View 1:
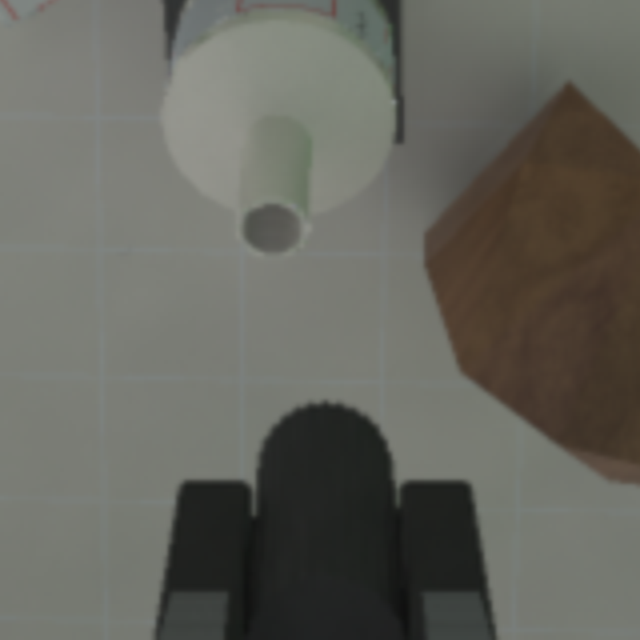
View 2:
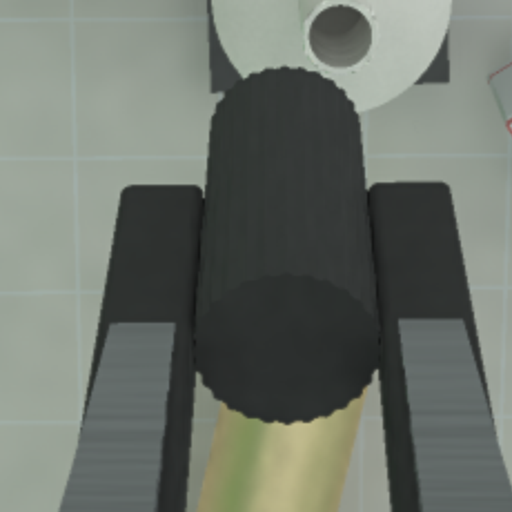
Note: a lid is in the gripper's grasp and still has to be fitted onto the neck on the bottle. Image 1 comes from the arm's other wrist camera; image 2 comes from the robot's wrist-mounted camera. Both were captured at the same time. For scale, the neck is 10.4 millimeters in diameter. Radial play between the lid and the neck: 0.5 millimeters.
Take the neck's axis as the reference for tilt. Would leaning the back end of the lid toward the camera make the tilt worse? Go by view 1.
Yes
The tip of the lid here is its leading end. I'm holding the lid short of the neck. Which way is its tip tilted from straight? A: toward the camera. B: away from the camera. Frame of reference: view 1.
B
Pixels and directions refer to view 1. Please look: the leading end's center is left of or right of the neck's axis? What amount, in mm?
right, 7.9 mm
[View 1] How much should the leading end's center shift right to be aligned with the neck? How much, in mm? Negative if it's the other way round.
-7.9
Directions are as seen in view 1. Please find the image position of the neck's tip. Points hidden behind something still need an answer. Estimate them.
(272, 229)
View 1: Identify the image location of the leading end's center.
(325, 469)
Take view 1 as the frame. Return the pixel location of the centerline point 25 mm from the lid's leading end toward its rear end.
(325, 621)
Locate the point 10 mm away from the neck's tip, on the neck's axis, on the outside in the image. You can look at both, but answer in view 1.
(268, 282)
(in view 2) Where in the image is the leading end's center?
(285, 131)
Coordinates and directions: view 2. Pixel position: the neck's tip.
(340, 36)
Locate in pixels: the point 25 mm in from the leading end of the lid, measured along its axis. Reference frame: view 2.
(286, 306)
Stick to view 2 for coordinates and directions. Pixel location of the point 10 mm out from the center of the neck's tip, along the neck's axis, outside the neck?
(344, 57)
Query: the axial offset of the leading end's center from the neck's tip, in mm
38.7 mm
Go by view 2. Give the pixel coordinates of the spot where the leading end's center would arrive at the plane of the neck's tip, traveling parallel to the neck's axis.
(281, 36)
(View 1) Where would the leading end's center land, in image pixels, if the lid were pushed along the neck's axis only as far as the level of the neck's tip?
(328, 230)
